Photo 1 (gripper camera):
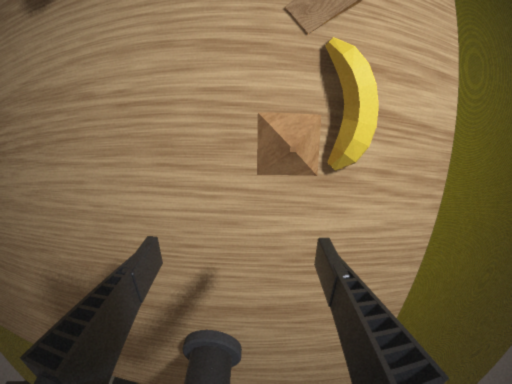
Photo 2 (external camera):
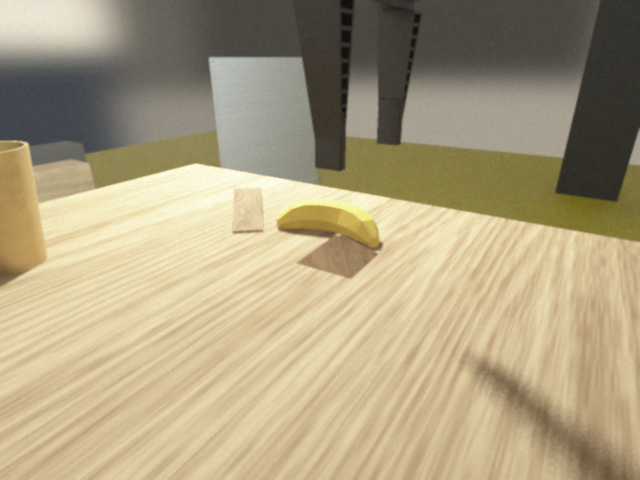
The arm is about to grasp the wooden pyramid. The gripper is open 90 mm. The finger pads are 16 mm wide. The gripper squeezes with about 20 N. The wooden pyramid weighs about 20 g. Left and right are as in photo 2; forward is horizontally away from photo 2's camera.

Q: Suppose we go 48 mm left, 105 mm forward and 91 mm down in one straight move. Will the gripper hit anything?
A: Yes.
